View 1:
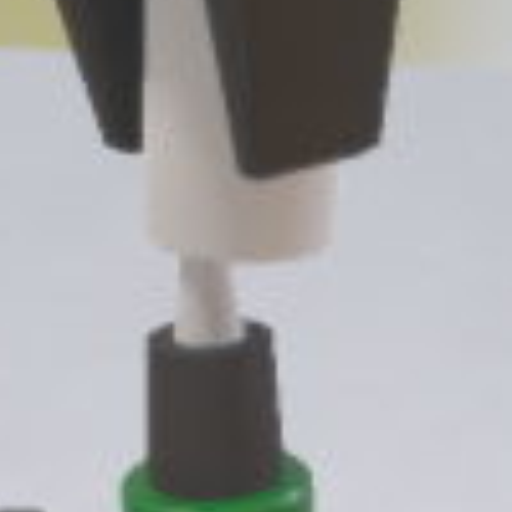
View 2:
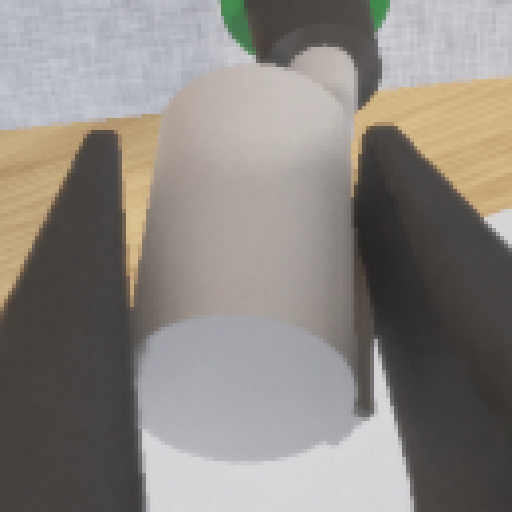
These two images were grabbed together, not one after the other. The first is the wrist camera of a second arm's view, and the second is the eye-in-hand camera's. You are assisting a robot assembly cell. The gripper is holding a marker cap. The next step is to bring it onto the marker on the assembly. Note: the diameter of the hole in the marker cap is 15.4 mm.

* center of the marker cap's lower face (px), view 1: (238, 232)
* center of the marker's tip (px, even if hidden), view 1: (203, 237)
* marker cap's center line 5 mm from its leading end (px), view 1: (240, 182)
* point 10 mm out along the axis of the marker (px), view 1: (198, 139)
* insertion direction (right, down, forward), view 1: [0.07, 0.92, 0.38]
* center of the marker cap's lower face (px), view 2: (254, 139)
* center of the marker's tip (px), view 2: (333, 133)
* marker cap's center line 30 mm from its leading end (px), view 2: (238, 378)
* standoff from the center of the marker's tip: 2.3 mm
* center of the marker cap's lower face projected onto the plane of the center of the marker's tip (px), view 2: (253, 125)
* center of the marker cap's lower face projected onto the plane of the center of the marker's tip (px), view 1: (239, 255)
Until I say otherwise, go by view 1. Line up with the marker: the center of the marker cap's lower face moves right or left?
left
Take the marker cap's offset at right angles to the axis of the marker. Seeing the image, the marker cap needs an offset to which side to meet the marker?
The left
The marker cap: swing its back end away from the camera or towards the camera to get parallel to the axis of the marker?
away
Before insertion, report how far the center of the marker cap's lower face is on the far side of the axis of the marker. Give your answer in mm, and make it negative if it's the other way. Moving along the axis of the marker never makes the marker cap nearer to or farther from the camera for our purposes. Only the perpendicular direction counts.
-7.5
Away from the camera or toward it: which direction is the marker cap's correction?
Away from the camera.
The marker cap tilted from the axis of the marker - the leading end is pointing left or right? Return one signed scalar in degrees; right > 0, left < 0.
-5.0
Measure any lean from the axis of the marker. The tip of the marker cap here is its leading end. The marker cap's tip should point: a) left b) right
b
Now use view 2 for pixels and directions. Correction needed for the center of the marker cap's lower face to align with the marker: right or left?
right
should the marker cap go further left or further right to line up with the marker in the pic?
further right
